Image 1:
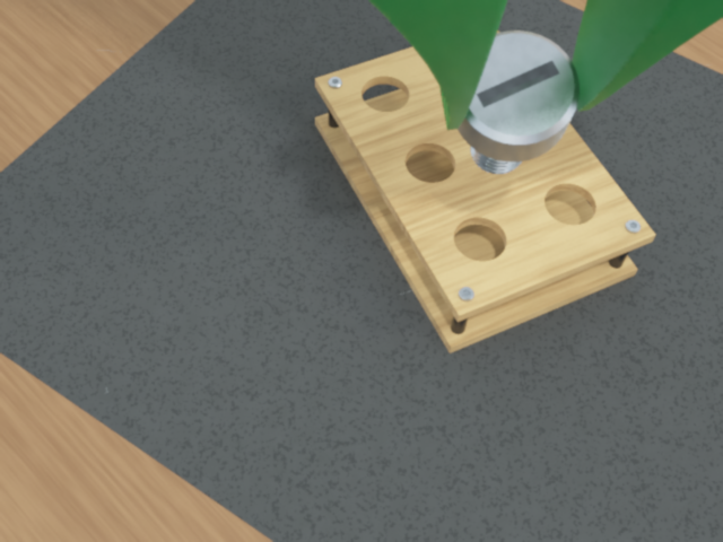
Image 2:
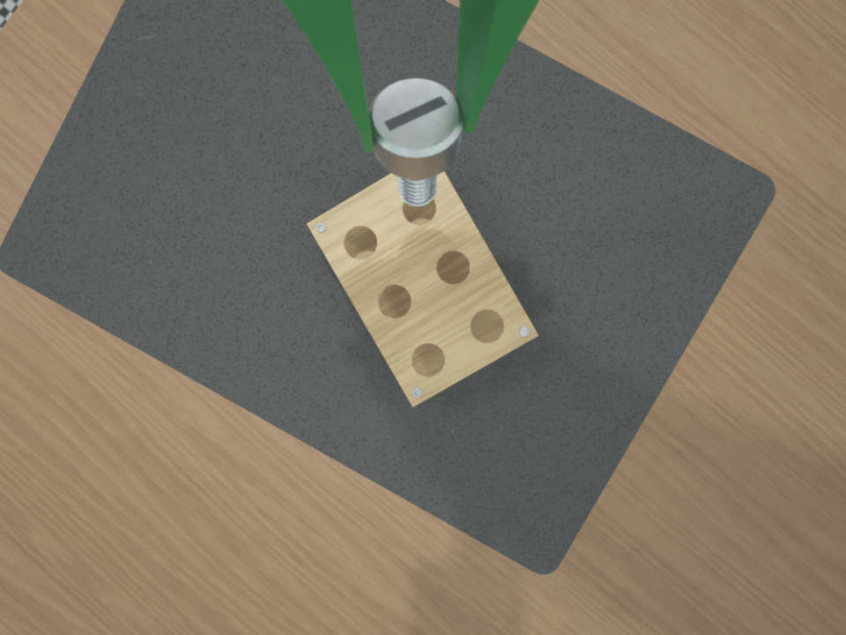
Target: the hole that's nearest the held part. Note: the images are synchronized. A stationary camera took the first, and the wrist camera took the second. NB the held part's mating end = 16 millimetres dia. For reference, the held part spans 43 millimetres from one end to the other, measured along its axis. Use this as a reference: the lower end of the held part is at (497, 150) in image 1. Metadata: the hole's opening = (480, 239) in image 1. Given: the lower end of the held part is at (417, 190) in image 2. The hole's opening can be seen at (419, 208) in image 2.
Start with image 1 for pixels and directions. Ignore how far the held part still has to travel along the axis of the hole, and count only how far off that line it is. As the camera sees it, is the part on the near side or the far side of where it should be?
the far side

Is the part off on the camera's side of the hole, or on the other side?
the other side

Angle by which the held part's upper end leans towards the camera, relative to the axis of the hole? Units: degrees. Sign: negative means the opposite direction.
+18
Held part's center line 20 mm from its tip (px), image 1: (506, 122)
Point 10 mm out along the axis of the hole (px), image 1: (484, 221)
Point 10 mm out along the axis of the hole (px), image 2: (418, 203)
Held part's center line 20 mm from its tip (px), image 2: (416, 159)
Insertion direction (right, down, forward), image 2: [0.03, -0.03, 1.00]
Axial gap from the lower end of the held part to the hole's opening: 42 mm
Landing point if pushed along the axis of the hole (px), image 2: (421, 212)
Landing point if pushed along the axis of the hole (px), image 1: (476, 233)

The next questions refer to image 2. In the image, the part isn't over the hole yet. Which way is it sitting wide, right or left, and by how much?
Right, 1 mm

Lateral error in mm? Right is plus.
1 mm

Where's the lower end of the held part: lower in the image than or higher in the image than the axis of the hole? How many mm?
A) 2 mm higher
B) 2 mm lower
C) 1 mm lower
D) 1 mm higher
B

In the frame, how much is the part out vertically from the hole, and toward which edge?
2 mm, toward the bottom edge

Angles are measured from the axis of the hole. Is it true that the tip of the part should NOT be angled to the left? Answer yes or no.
yes

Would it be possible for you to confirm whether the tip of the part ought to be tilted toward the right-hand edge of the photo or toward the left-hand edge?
It ought to be tilted toward the right-hand edge.
